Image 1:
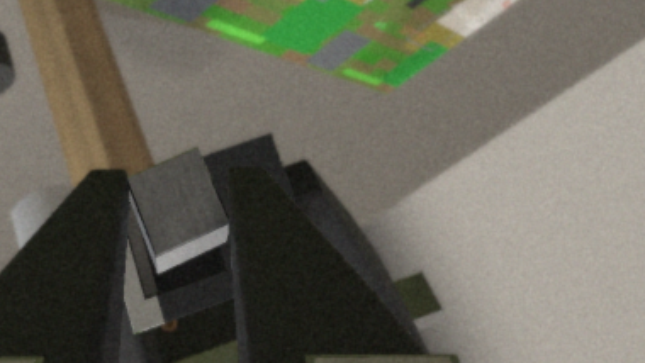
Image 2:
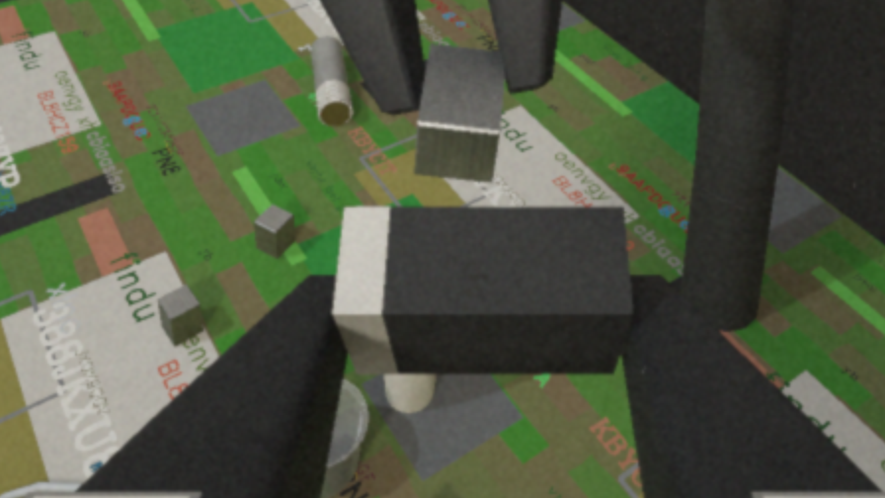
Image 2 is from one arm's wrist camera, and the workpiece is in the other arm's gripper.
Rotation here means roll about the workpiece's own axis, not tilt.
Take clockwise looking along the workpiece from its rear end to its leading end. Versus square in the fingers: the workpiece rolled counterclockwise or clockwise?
counterclockwise
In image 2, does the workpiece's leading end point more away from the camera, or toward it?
toward
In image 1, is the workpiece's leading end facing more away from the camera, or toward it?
away
